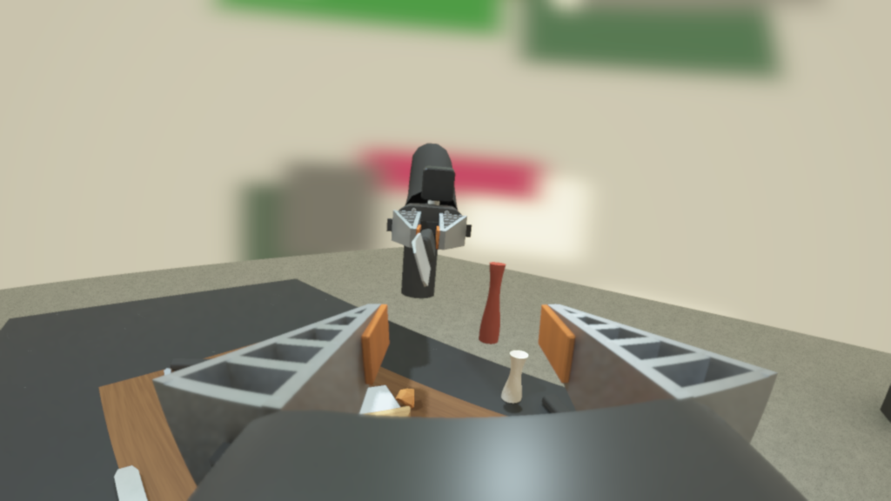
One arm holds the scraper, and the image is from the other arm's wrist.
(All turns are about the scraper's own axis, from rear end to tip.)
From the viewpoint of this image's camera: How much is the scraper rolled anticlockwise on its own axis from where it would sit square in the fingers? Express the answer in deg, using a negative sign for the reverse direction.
+20
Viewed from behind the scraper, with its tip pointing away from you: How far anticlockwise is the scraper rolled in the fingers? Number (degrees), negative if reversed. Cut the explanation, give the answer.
-20
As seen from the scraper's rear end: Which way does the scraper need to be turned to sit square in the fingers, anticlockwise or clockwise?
anticlockwise
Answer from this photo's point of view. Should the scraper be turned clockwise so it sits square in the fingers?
yes
